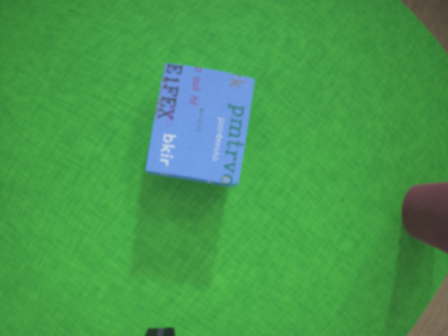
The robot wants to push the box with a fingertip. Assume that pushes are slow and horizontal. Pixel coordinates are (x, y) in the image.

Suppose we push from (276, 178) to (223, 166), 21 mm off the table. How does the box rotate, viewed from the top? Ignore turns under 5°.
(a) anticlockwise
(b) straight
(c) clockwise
c
